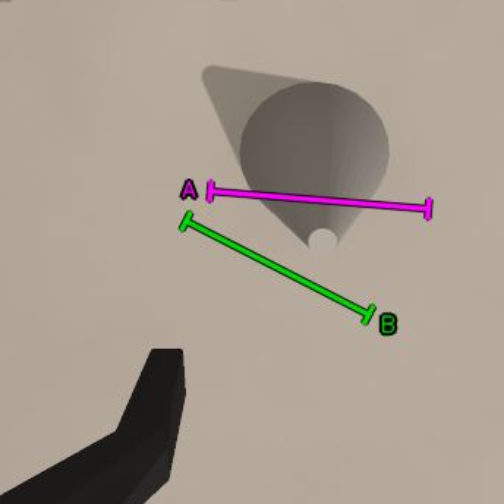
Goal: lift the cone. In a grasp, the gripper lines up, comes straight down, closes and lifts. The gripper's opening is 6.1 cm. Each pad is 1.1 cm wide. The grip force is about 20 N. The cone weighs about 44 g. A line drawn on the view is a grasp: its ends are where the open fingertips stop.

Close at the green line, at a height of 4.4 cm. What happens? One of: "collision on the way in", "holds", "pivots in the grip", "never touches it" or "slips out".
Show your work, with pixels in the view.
Open fingertips: [186, 221] and [368, 314]
Way in: clear.
Between the pads: nothing. They close 0.6 cm to the side of it.
Answer: never touches it
